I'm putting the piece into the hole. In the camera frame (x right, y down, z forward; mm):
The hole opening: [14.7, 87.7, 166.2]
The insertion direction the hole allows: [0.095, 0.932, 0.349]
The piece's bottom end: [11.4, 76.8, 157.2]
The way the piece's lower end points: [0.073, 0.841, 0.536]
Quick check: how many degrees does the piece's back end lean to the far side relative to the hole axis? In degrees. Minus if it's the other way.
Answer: -12
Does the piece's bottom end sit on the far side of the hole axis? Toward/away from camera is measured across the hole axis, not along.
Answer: no
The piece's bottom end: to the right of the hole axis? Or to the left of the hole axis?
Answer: left
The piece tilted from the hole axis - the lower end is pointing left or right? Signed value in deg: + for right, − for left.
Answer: -1
